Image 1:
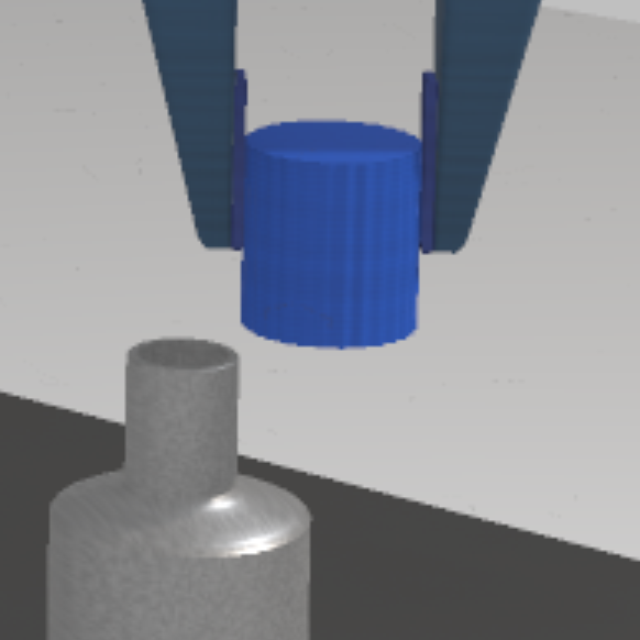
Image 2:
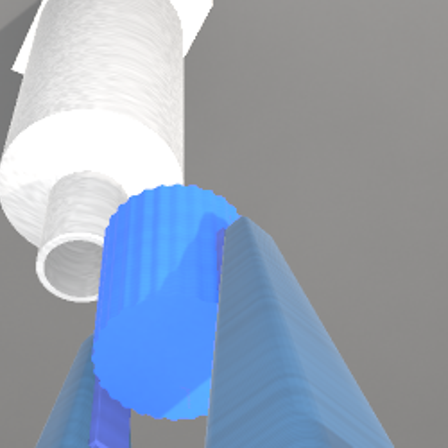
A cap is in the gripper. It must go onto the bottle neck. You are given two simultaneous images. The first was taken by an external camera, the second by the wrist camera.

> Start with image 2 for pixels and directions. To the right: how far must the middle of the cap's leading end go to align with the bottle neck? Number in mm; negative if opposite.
-11.0

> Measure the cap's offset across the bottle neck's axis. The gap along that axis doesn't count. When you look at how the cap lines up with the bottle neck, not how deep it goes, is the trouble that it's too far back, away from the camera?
No

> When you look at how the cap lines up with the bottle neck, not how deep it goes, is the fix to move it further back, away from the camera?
Yes

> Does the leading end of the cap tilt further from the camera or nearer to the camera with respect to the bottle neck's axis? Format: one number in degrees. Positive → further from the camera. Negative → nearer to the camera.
0
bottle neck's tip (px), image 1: (182, 353)
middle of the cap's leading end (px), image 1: (328, 323)
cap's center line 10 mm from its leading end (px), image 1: (331, 221)
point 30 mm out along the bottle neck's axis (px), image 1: (188, 50)
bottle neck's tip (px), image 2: (80, 269)
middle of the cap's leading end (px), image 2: (176, 243)
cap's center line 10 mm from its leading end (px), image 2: (176, 304)
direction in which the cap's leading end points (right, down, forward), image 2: [0.00, -0.45, 0.89]
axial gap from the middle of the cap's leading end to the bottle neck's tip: 4.3 mm
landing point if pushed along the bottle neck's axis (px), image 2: (176, 219)
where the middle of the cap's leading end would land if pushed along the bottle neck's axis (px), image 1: (327, 366)

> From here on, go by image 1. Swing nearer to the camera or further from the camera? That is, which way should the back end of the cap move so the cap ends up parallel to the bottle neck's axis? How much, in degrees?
0°
